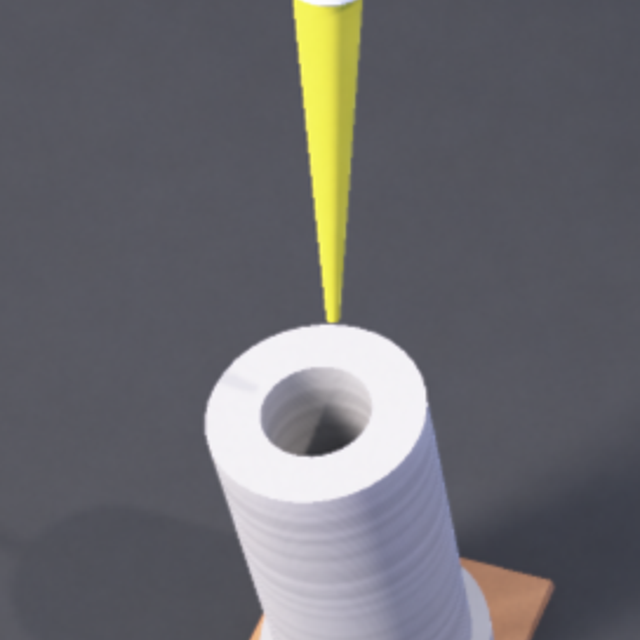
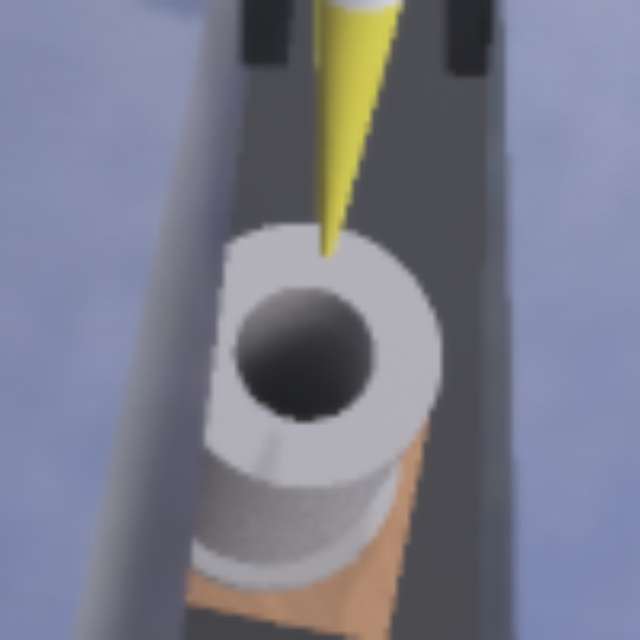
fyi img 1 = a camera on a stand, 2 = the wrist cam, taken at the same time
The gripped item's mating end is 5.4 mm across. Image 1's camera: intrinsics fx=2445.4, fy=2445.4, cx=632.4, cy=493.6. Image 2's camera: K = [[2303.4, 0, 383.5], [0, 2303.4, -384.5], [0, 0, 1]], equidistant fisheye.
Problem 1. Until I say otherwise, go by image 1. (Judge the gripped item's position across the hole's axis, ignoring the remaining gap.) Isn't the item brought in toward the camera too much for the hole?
Yes
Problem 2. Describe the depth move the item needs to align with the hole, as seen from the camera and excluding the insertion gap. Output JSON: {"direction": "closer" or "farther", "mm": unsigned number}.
{"direction": "farther", "mm": 1.7}
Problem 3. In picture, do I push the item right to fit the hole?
No
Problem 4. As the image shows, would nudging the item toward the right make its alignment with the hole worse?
Yes
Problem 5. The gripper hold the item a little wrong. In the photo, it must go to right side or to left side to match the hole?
Left side
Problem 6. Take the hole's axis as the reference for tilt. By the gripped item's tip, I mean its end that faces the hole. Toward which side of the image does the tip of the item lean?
Left
